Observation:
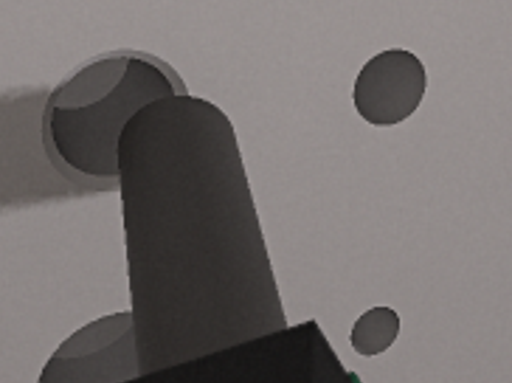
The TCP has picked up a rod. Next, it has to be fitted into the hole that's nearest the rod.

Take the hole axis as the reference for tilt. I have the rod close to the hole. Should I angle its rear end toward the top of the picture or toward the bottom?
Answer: Top
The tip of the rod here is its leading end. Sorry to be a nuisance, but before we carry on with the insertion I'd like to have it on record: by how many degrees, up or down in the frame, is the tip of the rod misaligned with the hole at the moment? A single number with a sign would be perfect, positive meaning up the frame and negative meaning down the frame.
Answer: +5.9°
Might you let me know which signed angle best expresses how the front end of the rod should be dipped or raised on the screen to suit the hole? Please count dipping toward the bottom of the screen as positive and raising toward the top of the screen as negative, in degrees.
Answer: +5.9°
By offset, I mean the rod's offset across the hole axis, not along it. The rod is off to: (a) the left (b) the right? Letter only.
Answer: b
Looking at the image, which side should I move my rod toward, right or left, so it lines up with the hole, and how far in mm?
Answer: Left, 4 mm
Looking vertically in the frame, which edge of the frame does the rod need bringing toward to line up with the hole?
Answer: The top edge
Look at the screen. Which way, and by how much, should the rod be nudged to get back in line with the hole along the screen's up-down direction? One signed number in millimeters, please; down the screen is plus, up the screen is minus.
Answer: -2 mm
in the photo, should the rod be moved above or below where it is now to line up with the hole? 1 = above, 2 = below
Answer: 1
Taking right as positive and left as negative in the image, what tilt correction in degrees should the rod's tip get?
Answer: -11.6°
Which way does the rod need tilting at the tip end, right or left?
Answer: Left
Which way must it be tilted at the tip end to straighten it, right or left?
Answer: left
